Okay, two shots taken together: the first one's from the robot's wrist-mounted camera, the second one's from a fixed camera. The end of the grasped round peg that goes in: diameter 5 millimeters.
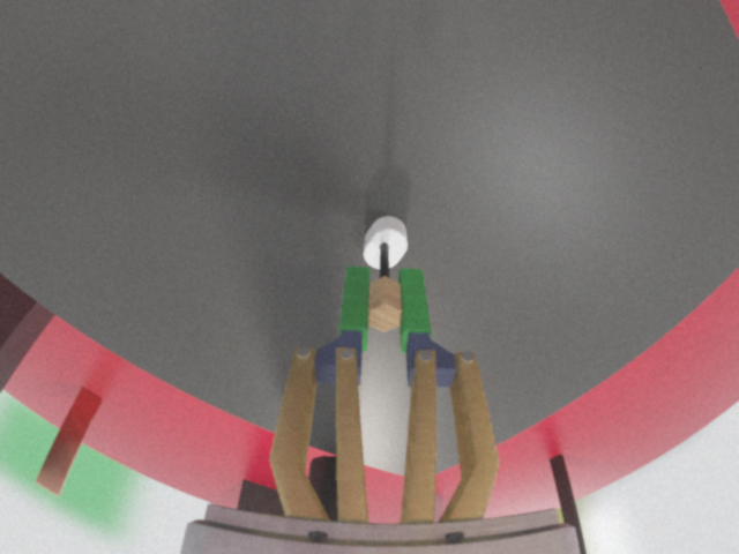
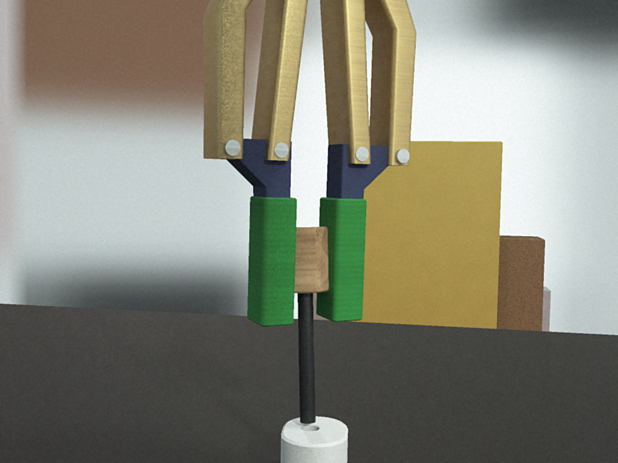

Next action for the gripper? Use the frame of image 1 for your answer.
Tilt the grasped round peg's rear end 4.4° further from the camera, pivoting on its tip. Move the grasped round peg 0.17 cm further from the camera. Then slide it straight in.
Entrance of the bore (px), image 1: [384, 247]
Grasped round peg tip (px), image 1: [384, 246]
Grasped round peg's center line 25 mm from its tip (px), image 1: [384, 270]
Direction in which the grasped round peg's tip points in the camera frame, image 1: [0.03, -0.54, 0.84]
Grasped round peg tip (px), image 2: [307, 421]
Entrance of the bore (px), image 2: [310, 427]
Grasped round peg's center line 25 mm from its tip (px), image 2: [306, 343]
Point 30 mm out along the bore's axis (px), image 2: [311, 333]
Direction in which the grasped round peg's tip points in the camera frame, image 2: [0.02, 1.00, -0.01]
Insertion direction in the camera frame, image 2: [-0.02, 1.00, 0.06]
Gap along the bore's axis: 0.15 cm
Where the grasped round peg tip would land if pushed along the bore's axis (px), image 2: [307, 426]
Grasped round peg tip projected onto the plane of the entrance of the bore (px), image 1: [384, 244]

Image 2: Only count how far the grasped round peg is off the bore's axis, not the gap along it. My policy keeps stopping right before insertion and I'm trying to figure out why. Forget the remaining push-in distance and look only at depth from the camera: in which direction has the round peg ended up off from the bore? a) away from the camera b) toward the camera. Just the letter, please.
a

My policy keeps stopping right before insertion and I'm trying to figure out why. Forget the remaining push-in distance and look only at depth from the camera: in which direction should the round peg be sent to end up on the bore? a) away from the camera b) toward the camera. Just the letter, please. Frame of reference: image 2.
b
